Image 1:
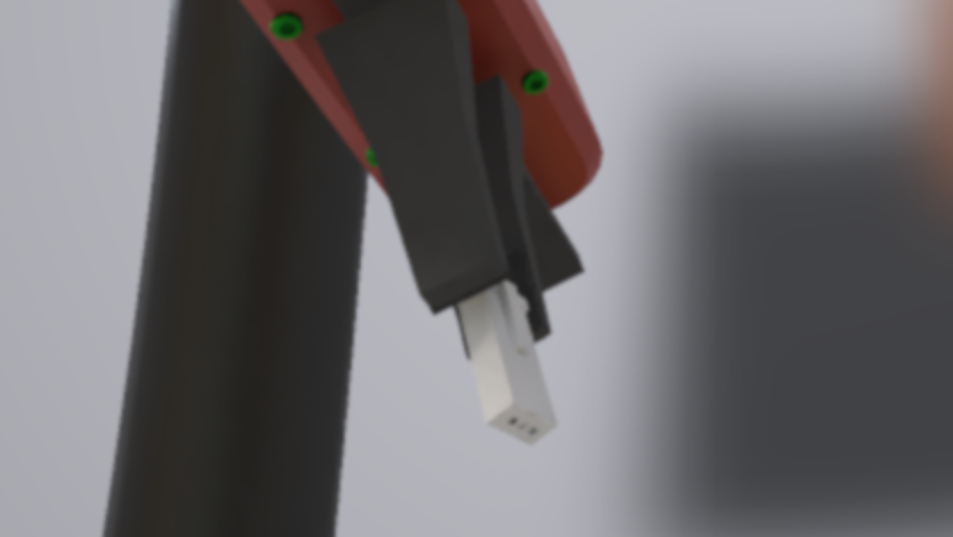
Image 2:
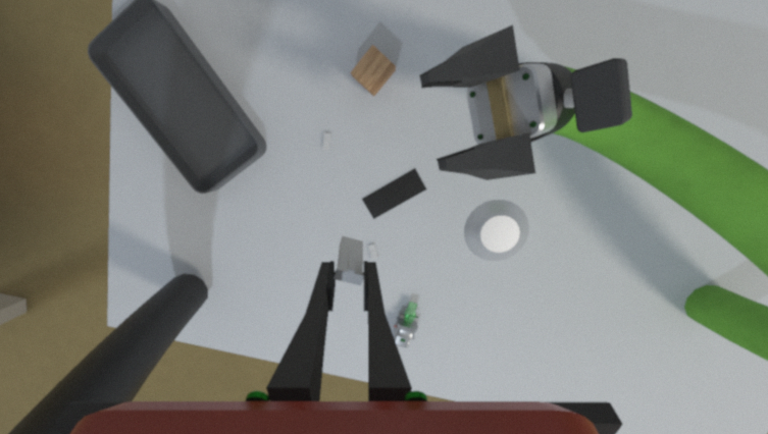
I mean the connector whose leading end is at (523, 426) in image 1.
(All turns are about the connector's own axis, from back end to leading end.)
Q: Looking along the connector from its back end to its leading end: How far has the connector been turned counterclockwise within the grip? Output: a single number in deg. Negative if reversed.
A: -18

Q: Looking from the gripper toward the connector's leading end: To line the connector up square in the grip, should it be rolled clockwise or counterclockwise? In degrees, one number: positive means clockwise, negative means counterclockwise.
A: -18
